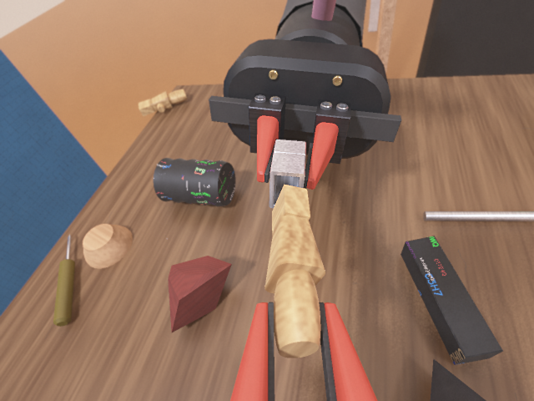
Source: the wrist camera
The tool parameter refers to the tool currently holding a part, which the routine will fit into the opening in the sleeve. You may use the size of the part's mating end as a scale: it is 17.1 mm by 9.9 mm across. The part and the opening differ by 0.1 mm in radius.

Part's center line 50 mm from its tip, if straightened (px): (278, 314)
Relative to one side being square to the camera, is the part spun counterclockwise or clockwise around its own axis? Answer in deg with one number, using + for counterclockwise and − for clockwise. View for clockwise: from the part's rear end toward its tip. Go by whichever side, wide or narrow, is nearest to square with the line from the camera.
-21
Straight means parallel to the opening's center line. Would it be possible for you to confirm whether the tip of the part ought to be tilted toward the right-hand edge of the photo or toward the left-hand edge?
It ought to be tilted toward the right-hand edge.
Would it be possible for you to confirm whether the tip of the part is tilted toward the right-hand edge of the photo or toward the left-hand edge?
It is tilted toward the left-hand edge.
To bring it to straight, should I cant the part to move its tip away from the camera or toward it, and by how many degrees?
Tip away from the camera, 2°
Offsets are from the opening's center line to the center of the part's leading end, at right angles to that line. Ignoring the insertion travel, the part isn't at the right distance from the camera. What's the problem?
It's too far from the camera.
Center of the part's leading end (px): (288, 199)
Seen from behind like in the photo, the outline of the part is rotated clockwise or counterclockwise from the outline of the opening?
clockwise
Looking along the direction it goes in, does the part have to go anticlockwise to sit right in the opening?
Yes
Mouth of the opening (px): (285, 192)
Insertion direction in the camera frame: [0.11, -0.70, 0.70]
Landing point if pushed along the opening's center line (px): (289, 194)
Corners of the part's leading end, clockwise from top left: (284, 184), (305, 188), (292, 213), (272, 209)
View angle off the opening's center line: 43°
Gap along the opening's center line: 3 mm
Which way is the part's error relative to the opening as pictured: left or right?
Right
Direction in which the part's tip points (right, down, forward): [0.00, -0.73, 0.68]
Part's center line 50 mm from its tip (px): (296, 317)
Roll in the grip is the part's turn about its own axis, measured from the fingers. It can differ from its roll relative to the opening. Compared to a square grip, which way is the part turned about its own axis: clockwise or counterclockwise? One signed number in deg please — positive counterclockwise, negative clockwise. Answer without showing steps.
-15
